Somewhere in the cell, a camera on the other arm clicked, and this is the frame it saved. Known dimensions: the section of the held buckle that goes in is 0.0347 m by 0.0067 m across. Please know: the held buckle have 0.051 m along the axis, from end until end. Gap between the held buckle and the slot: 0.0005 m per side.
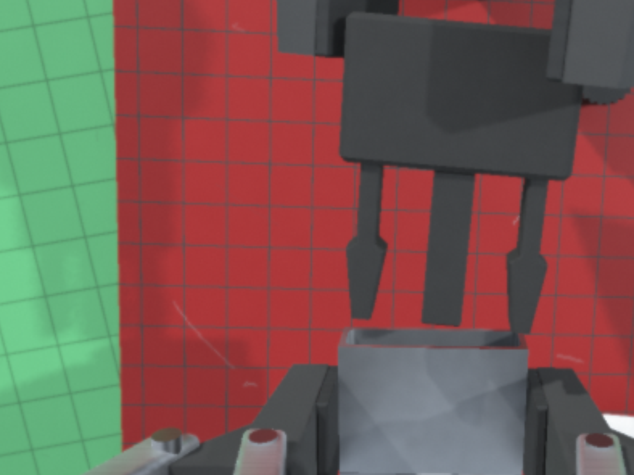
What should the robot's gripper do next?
Swing the held buckle's tail end 4° left, pivoting on its leading end. Shift the held buckle 1.4 mm left and 18.6 mm to the far side. Then slide it straight in.
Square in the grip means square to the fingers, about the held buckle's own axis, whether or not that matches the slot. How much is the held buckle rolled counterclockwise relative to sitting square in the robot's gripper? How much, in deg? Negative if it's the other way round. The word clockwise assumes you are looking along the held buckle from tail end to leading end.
27
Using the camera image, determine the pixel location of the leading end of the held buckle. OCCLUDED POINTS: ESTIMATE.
[441, 319]
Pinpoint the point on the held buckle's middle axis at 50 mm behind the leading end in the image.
[467, 29]
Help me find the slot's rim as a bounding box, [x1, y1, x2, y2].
[344, 329, 521, 347]
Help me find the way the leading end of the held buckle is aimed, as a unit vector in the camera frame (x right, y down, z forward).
[-0.09, 0.97, 0.21]
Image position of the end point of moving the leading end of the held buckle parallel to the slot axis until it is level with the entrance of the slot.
[439, 380]
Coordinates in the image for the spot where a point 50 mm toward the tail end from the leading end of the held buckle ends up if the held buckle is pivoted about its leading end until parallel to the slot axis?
[446, 28]
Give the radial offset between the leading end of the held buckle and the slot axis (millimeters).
18.7 mm
